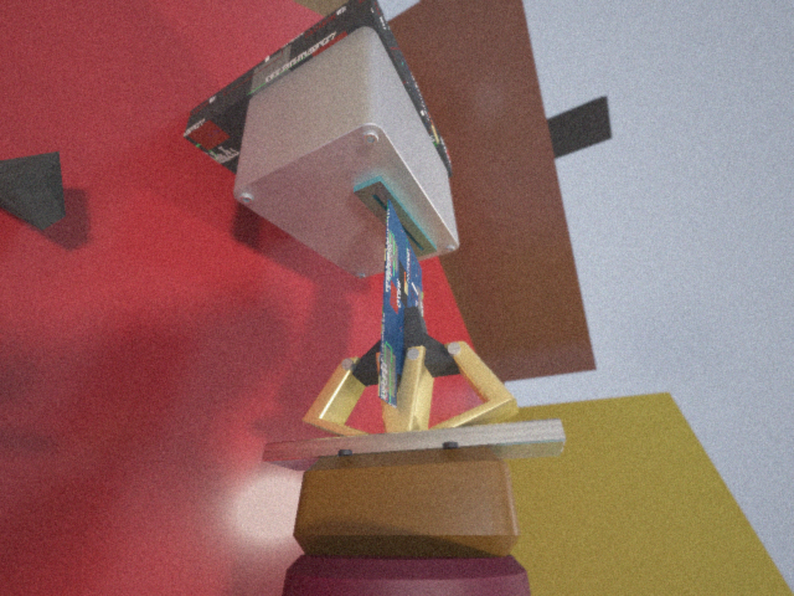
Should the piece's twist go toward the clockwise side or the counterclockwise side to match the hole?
counterclockwise
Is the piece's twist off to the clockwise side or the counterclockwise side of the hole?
clockwise
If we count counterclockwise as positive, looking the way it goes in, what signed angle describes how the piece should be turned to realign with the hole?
9°
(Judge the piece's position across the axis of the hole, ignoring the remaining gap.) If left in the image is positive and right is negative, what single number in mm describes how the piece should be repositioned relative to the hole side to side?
+2.1 mm
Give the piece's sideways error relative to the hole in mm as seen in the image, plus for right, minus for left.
+2.1 mm
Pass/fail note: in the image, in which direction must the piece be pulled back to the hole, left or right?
Left
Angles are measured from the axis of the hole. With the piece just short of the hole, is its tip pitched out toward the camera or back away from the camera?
Back away from the camera
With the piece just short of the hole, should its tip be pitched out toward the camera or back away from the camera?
Out toward the camera
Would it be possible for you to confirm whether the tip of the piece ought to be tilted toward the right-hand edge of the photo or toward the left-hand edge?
It ought to be tilted toward the left-hand edge.
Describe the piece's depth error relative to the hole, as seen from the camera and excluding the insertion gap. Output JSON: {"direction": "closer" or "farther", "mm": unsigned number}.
{"direction": "farther", "mm": 2.1}
